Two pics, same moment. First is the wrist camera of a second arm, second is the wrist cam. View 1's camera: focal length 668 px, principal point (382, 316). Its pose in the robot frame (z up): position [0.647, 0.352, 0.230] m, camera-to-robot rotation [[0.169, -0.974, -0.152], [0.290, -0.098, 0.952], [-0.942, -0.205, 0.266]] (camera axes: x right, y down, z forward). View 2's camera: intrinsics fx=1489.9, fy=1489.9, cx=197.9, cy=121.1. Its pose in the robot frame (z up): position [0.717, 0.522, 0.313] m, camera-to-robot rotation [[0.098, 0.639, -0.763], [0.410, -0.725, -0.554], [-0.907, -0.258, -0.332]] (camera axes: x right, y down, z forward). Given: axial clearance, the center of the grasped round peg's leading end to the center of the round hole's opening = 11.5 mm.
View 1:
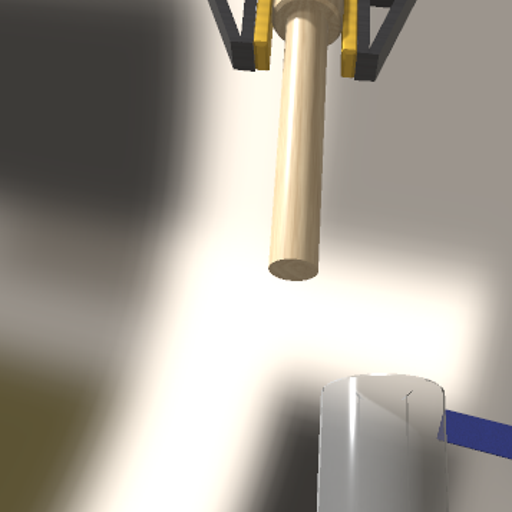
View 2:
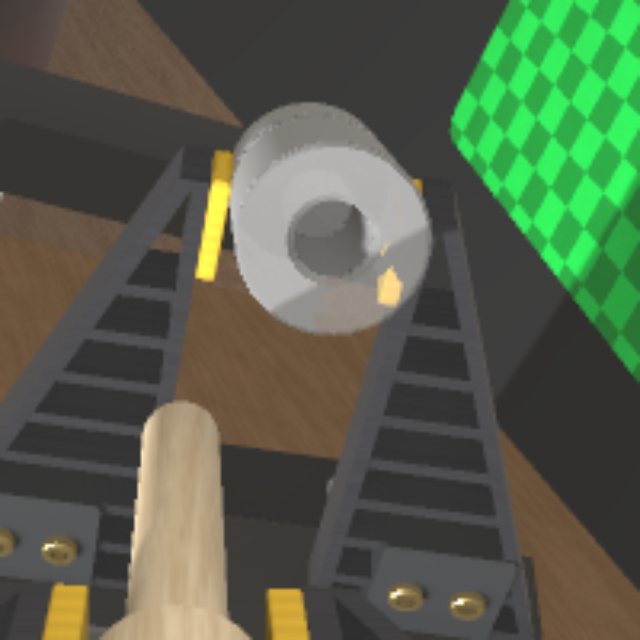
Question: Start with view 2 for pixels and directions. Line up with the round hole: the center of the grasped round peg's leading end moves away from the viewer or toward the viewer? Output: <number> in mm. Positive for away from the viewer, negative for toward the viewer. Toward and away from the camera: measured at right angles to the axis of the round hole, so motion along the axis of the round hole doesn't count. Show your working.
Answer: View 2: tip at (180, 438), round hole at (333, 240)
View 1: tip at (293, 270), round hole at (382, 391)
Let g be the gap along the axis, d the offset away from view 2's camera, and s the offset to the right in view 2
s ≈ -16.1 mm
In view 2 it looks 10.0 mm out along the axis: 0.23 g + 0.94 d + 0.25 s = 10.0
In view 1 it looks 15.6 mm out along the axis: 0.96 g + 0.27 d - 0.09 s = 15.6
Solving: g = 11.3 mm, d = 12.1 mm
Answer: -12.1
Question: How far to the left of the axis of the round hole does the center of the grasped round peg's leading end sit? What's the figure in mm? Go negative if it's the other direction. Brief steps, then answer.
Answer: Tip at (180, 438), round hole at (333, 240)
Gap along the axis ≈ 11.5 mm
Pushed straight in, it lands at (181, 395)
Its miss has a component of 175.2 px to the left
Scale that way ≈ 10.9 px/mm
Offset = 175.2 / 10.9 = 16.1 mm
Answer: 16.1
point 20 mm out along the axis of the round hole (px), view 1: (382, 268)
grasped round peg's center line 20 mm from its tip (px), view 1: (300, 143)
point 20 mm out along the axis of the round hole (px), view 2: (357, 294)
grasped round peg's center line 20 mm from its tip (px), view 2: (178, 533)
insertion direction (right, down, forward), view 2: [0.00, -0.13, 0.99]
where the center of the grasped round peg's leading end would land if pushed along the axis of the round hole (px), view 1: (288, 353)
